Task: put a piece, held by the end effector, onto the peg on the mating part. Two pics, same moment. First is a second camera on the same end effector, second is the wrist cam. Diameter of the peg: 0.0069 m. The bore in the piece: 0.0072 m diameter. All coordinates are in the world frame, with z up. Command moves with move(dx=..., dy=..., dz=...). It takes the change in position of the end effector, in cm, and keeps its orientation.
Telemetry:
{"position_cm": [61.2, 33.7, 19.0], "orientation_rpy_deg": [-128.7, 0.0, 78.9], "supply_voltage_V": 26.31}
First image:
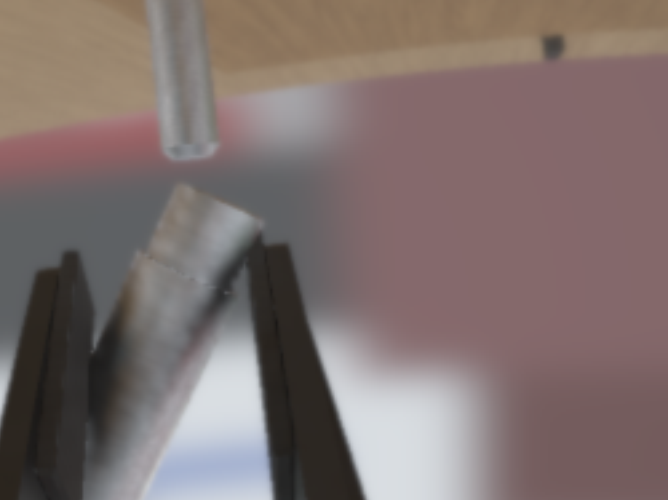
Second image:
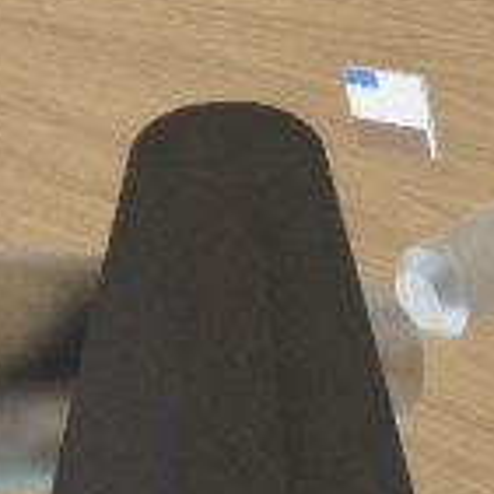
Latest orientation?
[-128.7, 0.0, 78.9]
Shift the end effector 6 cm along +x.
move(dx=6.0, dy=0.0, dz=0.0)
